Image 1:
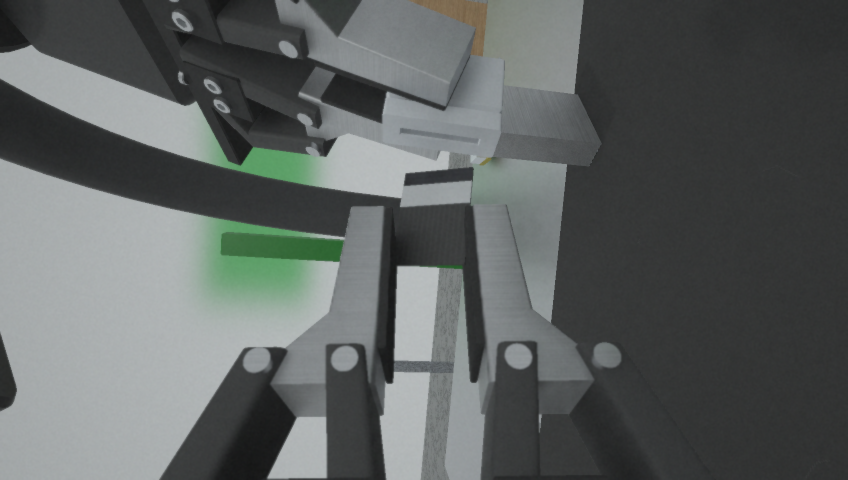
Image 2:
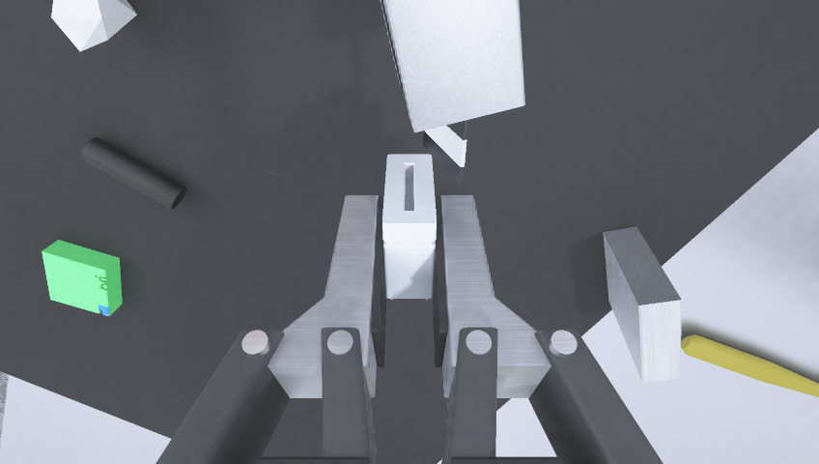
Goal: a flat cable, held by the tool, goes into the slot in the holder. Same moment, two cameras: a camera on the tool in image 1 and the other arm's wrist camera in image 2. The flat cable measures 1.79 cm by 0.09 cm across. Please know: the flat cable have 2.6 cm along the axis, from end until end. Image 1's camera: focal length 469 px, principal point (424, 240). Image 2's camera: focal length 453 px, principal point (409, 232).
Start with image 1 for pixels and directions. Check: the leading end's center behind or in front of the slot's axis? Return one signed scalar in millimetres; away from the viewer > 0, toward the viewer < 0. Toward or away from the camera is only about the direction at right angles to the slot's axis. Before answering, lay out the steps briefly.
Image 1: leading end at (438, 171), slot at (439, 136)
Image 2: leading end at (441, 163), slot at (409, 185)
Let g be the gap along the axis, d the offset away from image 1's camera, and s the offset to the right in image 1
s ≈ 0.8 mm
In image 1 it looks 8.4 mm out along the axis: 0.79 g + 0.61 d = 8.4
In image 2 it looks 7.1 mm across the axis (right is positive): 1.0 d - 0.03 s = 7.1
Solving: g = 5.1 mm, d = 7.1 mm
Final answer: 7.1
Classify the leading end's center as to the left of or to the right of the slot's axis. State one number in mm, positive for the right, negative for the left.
0.8
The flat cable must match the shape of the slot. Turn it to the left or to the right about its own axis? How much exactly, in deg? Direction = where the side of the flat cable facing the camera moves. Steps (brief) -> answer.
Across its leading end, its midline runs from (406, 174) to (473, 167)
Matched to the slot, that would run from (403, 166) to (473, 176)
So it's rolled about 23° to the left
Final answer: Right, 23°
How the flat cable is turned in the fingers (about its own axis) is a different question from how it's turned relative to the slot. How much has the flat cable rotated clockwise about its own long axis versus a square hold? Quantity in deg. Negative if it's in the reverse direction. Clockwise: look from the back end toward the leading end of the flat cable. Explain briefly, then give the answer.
Across its leading end, its midline runs from (406, 174) to (473, 167)
Square in the fingers, that would run from (403, 167) to (474, 174)
So it's rolled about 18° anticlockwise
Final answer: -18
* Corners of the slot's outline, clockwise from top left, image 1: (401, 128), (479, 139), (477, 144), (400, 133)
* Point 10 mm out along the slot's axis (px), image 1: (435, 171)
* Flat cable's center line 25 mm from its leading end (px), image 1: (427, 262)
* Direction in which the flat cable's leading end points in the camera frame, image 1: [0.12, -0.90, 0.42]
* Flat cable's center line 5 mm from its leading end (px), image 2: (442, 142)
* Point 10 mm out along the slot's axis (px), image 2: (409, 145)
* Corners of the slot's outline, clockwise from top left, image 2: (405, 163), (413, 163), (414, 210), (404, 210)
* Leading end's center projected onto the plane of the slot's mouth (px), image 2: (440, 182)
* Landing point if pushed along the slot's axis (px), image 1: (440, 154)
